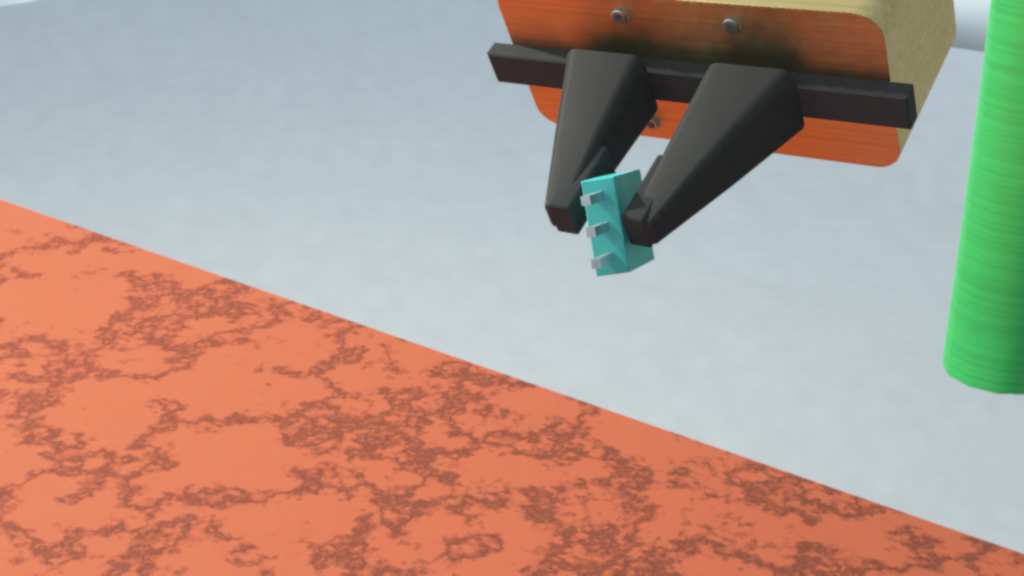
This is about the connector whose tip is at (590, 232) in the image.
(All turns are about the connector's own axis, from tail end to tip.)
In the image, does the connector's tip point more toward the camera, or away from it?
toward

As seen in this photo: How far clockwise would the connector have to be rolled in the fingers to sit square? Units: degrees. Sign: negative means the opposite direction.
15.4

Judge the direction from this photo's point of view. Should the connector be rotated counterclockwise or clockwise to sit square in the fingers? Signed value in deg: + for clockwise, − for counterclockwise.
15.4

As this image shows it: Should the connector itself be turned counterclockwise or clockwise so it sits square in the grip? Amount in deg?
clockwise, 15.4 deg

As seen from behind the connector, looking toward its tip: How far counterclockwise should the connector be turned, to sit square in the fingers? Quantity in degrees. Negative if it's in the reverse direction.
15.4
